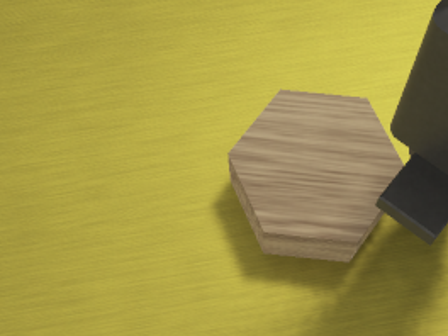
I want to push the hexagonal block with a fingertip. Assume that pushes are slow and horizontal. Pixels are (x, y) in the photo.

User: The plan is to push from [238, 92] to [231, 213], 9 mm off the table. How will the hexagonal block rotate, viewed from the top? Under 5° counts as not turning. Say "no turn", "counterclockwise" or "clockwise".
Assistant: counterclockwise
